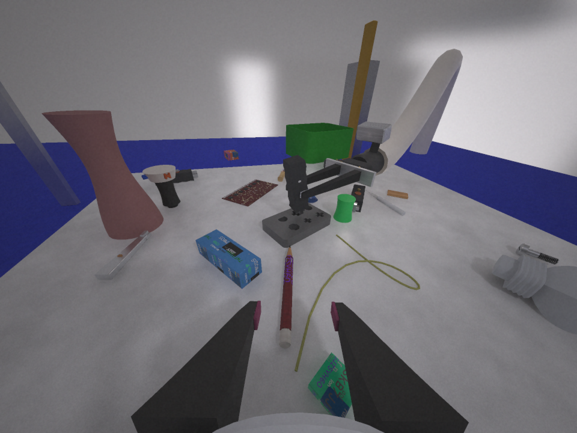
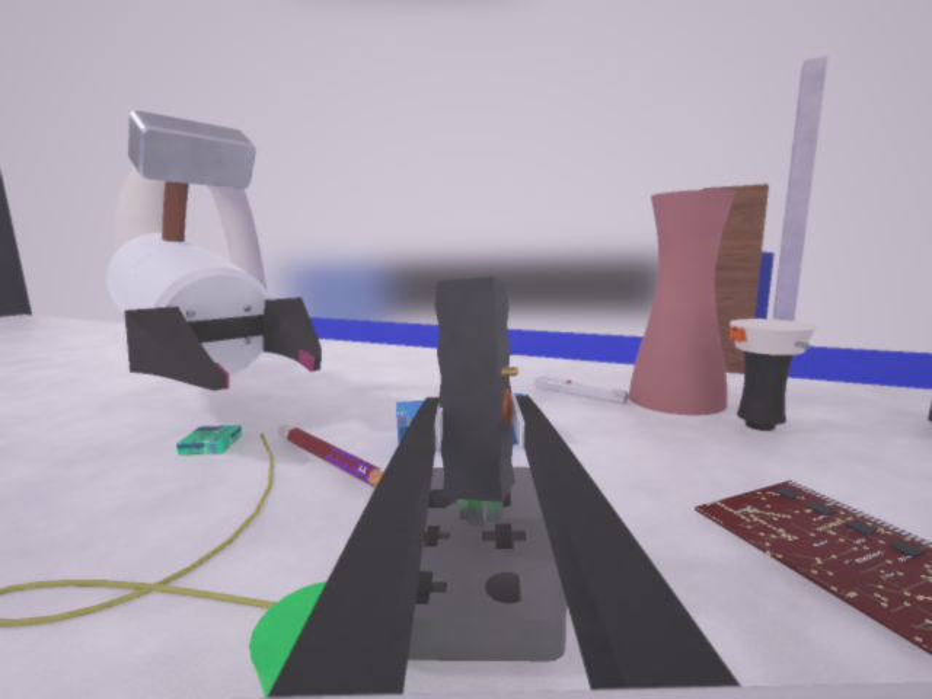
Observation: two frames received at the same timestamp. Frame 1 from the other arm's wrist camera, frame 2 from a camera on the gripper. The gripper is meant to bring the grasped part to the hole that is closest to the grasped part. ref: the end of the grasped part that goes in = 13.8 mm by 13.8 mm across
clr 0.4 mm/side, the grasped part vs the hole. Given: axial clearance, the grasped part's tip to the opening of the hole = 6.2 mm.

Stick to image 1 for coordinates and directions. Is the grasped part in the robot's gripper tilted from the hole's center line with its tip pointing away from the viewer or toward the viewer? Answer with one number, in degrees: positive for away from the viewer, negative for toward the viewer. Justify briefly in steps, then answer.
If it were straight, the grasped part would be seen about 59° from end-on
It's seen about 50° from end-on
Its upper end leans 59 - 50 = 9° toward the viewer, so its tip points away from the viewer
=> +9
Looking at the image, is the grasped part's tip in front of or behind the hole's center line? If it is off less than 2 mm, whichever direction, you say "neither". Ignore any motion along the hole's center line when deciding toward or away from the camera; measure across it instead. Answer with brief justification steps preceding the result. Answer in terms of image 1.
Image 1: tip at [299, 211], hole at [296, 213]
Image 2: tip at [481, 518], hole at [503, 535]
Let g be the gap along the axis, d the offset away from image 1's camera, and s the offset to the right in image 1
s ≈ 4.9 mm
In image 1 it looks 2.3 mm out along the axis: 0.85 g + 0.53 d - 0.01 s = 2.3
In image 2 it looks 5.2 mm out along the axis: 0.84 g - 0.36 d - 0.41 s = 5.2
Solving: g = 6.2 mm, d = -5.5 mm
=> in front
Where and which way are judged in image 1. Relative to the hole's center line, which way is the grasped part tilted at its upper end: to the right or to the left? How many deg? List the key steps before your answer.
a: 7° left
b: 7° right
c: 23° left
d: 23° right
Tip at [299, 211]
50 mm back along its center line: [296, 181]
If it were straight, that would be at [301, 178]
The difference has a component of 5.1 px to the left
At about 0.79 px/mm, that's 5.1 / 0.79 = 6.5 mm
Its upper end leans asin(6.5 / 50) = 7° that way, so its tip points to the right
=> a
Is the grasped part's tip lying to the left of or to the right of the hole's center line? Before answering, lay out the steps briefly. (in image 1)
Tip at [299, 211], hole at [296, 213]
Gap along the axis ≈ 6.2 mm
Pushed straight in, it lands at [299, 215]
Its miss has a component of 3.4 px to the right
Scale that way ≈ 0.69 px/mm
Offset = 3.4 / 0.69 = 4.9 mm
=> right
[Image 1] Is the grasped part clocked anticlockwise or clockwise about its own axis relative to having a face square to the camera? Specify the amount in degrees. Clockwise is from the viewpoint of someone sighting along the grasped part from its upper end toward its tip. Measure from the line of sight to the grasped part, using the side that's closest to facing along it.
Unclear from this view: somewhere between 10° anticlockwise and 57° anticlockwise. A closer look or another angle would help.
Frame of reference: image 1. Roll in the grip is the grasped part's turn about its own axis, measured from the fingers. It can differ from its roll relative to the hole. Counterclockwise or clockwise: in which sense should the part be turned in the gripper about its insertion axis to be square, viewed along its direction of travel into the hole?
Counterclockwise
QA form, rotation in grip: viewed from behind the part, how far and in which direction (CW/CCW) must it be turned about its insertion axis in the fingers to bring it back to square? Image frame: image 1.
16° CCW
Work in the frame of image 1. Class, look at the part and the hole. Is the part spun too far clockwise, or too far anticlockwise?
clockwise
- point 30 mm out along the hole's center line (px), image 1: [297, 194]
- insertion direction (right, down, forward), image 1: [-0.03, 0.83, 0.55]
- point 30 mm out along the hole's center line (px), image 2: [503, 452]
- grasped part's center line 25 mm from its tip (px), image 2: [478, 443]
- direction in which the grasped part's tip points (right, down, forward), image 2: [0.04, 1.00, 0.02]
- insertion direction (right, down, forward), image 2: [0.02, 0.98, 0.21]
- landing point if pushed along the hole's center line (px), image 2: [481, 535]
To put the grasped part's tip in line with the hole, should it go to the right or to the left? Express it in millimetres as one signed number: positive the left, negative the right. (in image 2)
-7.4
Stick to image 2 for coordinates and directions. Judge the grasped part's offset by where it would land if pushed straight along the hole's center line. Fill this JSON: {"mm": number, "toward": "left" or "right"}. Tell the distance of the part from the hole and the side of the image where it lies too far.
{"mm": 7.4, "toward": "left"}
